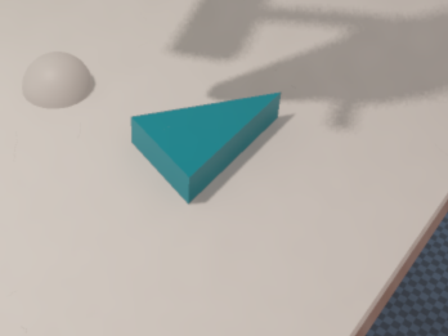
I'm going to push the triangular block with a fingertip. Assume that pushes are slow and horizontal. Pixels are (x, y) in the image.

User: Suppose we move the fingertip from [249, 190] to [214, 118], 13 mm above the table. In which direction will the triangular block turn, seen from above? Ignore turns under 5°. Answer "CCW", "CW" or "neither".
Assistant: CCW

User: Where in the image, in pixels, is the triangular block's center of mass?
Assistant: [201, 139]
